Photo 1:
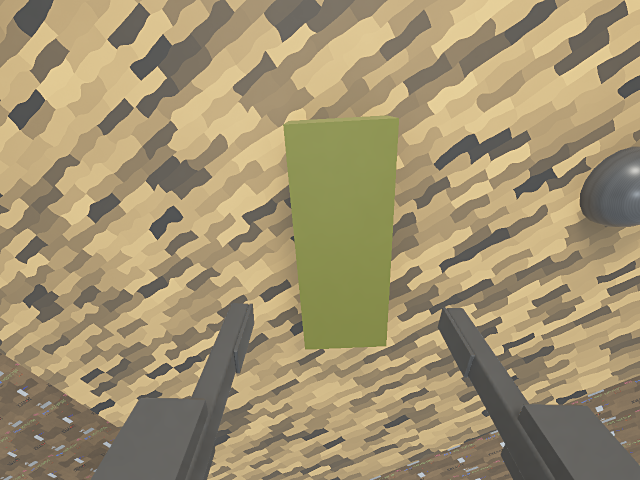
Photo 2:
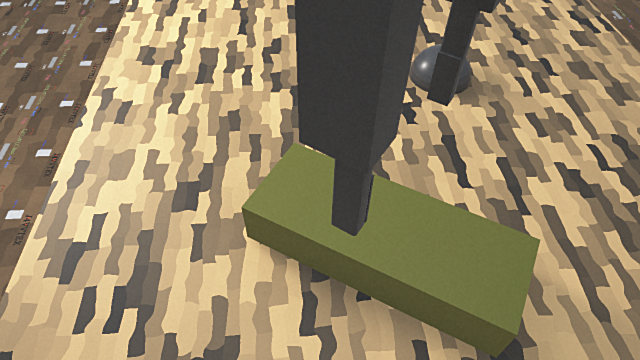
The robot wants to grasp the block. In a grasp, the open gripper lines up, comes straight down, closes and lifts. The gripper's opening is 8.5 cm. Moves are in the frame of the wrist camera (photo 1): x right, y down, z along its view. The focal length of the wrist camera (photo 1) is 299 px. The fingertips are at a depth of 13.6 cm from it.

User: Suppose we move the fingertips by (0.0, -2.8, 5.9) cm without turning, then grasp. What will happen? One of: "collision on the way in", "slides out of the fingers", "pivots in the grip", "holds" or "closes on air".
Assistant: holds

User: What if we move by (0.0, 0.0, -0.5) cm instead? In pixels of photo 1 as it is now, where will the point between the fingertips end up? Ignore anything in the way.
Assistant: (348, 316)

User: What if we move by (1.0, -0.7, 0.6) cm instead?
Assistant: (366, 297)

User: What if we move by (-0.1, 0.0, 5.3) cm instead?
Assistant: (338, 294)

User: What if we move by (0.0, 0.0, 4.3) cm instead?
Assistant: (340, 297)

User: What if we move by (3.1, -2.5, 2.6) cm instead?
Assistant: (399, 256)

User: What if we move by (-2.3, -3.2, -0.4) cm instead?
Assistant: (295, 244)

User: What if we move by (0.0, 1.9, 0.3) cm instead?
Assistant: (346, 354)

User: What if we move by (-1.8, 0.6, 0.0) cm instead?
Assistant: (308, 327)
